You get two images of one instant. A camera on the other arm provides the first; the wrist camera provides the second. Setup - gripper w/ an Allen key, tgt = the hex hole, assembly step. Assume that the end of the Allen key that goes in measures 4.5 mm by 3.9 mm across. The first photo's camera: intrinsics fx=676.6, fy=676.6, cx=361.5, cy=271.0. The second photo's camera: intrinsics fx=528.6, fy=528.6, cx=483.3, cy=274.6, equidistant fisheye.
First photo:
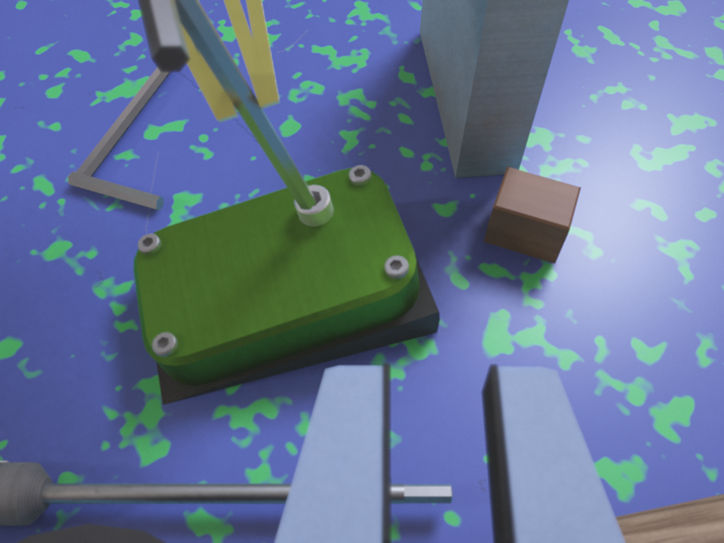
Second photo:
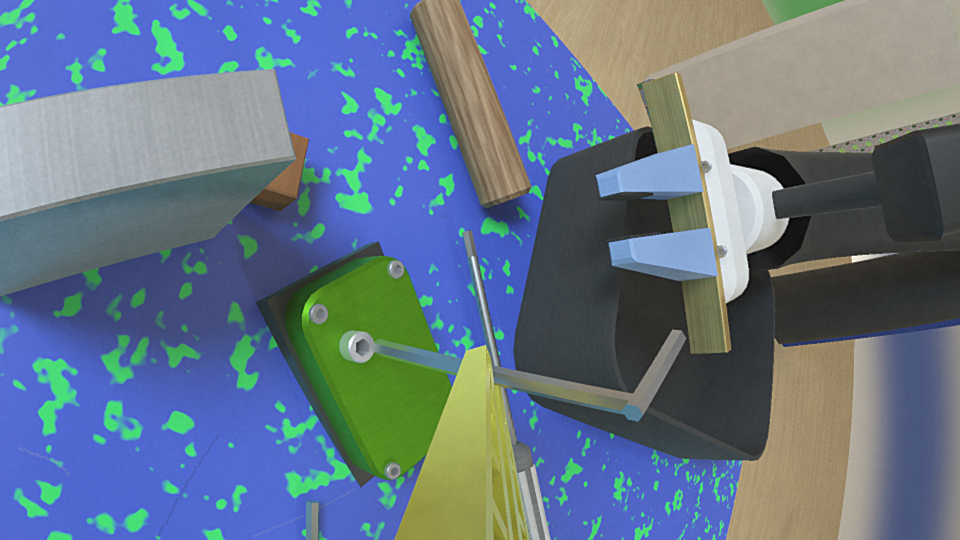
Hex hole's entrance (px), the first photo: (311, 198)
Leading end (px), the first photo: (307, 202)
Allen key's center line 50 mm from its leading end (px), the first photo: (215, 53)
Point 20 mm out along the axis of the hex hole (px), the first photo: (292, 141)
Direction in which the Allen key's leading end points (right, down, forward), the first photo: [0.24, 0.41, 0.88]
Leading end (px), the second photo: (377, 346)
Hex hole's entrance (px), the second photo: (362, 347)
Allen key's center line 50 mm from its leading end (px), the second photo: (531, 383)
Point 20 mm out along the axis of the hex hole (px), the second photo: (406, 355)
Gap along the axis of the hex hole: 0.25 cm
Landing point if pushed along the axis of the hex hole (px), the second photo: (372, 345)
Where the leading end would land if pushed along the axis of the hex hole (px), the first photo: (309, 209)
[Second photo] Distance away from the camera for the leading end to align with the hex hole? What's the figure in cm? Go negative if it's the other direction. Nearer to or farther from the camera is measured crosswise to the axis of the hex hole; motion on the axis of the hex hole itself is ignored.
-0.31
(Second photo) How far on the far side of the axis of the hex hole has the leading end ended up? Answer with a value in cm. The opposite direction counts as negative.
0.31
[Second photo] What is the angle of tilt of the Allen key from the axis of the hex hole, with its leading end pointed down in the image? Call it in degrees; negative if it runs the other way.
-3.4
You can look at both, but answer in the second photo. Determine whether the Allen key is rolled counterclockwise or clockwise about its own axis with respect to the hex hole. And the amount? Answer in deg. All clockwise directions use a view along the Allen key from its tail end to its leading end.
Counterclockwise, 0.2 degrees
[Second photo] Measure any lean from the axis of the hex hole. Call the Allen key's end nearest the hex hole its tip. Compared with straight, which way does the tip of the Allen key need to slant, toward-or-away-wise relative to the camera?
Away from the camera
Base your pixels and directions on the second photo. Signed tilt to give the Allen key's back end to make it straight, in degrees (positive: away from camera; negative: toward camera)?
-7.9°
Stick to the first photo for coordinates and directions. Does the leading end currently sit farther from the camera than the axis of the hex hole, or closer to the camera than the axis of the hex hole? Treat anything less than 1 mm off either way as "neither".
Closer
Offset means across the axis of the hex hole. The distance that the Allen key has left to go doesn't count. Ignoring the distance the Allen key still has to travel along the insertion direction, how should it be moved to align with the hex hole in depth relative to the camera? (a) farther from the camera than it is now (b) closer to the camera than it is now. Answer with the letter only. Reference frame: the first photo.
a
